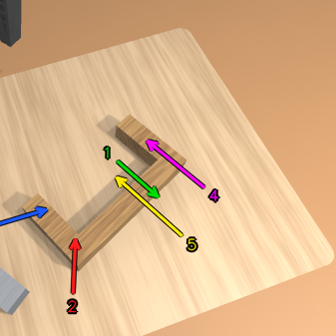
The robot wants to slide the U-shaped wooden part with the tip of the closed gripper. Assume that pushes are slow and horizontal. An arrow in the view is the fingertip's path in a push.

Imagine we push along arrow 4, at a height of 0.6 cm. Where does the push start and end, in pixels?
From (203, 186) to (148, 141)

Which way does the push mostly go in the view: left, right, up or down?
left

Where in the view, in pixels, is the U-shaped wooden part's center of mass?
(114, 195)

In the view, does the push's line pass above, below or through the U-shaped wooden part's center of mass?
Above it

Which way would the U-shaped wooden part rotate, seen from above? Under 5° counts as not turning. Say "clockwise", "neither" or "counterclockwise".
counterclockwise
